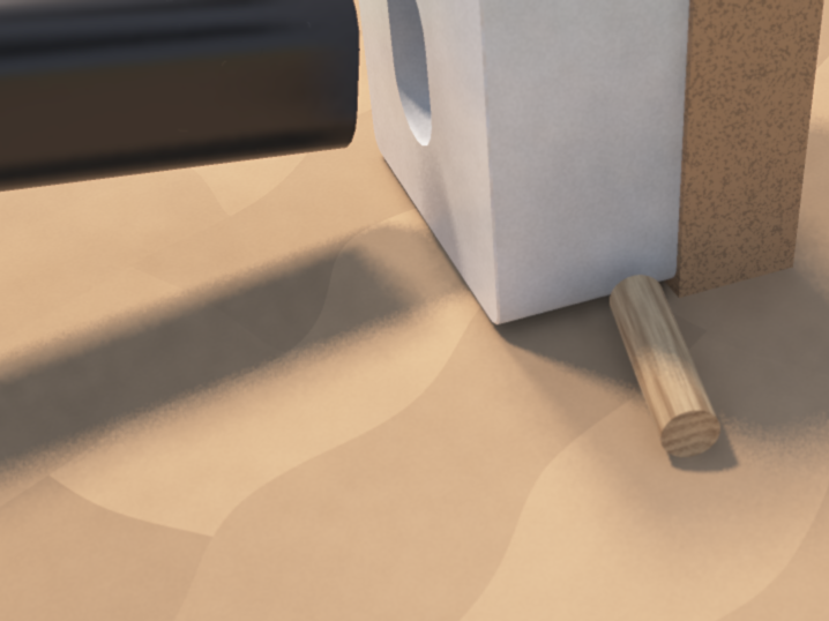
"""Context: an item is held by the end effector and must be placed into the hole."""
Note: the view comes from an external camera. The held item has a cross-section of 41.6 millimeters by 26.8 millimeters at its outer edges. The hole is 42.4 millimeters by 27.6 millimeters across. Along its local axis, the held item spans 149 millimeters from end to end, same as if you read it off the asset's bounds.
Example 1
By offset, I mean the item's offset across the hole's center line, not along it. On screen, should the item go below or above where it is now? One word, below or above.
below

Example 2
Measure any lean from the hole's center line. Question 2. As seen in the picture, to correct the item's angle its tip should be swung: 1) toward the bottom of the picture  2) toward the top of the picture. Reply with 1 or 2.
2

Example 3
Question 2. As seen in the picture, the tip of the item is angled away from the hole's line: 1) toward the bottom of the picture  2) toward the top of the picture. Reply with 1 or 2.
1

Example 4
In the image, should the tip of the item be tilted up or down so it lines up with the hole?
up

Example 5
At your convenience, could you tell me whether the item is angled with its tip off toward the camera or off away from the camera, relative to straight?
Away

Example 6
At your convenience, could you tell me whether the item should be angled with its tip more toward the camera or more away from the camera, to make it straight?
Toward

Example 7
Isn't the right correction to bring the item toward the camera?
Yes

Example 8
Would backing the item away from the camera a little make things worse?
Yes
